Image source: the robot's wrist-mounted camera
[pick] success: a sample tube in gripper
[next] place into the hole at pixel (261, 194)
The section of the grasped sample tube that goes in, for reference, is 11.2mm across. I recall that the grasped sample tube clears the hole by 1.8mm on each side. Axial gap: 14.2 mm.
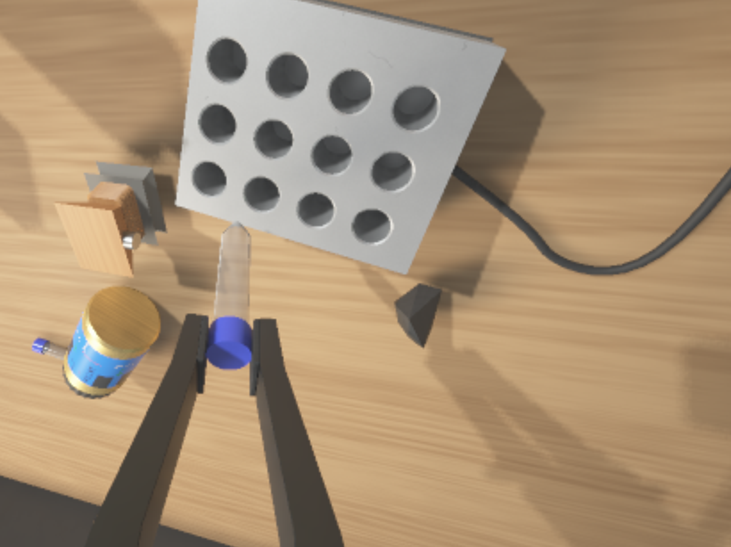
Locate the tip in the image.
(237, 223)
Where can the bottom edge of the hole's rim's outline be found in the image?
(261, 211)
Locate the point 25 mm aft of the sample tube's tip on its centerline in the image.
(234, 263)
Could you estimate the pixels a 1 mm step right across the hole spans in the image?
2.4
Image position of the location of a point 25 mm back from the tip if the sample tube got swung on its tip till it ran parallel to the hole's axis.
(216, 250)
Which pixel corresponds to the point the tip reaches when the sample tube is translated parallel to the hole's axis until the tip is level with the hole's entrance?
(246, 210)
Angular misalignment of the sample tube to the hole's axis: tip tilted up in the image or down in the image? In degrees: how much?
11° up
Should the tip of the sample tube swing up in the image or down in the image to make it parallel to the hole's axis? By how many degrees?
11° down
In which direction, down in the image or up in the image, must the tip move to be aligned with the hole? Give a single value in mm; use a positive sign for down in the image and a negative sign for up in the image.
-7.5
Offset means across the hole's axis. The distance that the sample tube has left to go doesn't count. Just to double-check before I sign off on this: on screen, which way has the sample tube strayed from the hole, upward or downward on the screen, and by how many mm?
Downward, 7.5 mm
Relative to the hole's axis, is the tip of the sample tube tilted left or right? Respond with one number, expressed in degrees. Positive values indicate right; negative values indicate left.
-14
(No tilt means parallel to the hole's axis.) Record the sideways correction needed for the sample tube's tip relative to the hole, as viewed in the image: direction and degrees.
Right, 14°
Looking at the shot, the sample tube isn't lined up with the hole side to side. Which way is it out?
Left
